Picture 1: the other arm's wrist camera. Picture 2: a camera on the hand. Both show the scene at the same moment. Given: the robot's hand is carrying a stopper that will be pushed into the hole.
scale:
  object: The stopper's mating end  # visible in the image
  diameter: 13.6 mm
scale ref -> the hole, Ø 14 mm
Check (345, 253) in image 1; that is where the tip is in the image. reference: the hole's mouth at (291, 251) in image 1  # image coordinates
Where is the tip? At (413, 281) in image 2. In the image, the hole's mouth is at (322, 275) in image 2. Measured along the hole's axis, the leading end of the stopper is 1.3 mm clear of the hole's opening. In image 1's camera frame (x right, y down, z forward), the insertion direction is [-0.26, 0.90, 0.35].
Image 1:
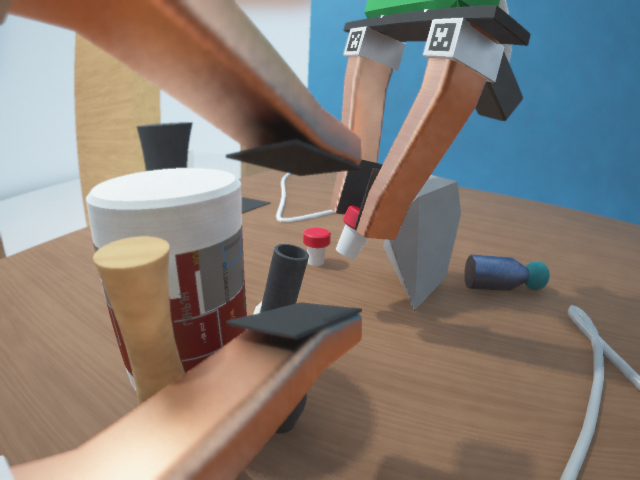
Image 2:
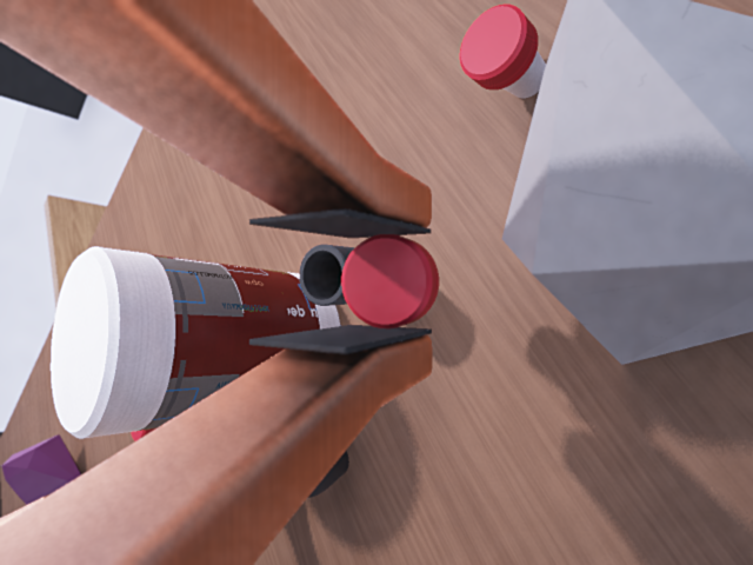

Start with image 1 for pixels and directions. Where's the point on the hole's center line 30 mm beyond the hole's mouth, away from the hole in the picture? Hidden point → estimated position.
(306, 192)
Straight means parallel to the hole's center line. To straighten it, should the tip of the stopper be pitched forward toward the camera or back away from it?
The tip should be pitched back away from the camera.
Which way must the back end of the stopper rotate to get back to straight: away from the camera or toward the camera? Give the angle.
Toward the camera, 7°
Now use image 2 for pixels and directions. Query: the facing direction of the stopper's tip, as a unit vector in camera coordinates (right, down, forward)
[0.32, 0.00, 0.95]
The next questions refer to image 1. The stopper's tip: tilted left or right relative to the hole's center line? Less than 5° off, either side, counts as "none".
left
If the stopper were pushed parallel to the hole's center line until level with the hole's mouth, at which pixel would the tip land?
(345, 255)
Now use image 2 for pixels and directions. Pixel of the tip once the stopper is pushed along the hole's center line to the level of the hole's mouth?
(415, 281)
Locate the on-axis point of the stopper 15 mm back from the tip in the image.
(396, 281)
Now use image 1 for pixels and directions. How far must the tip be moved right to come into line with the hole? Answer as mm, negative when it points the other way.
-26
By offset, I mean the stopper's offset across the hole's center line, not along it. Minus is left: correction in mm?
-26 mm
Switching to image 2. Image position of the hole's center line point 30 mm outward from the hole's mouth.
(240, 273)
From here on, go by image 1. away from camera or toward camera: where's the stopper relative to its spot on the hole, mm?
away from camera, 13 mm
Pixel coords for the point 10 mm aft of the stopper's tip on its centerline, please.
(354, 236)
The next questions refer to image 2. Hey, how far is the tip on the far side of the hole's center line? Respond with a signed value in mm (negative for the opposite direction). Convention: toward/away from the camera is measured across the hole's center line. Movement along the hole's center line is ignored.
-29
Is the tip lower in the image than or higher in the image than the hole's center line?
lower
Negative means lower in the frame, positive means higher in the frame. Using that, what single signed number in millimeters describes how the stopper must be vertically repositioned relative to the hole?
+2 mm
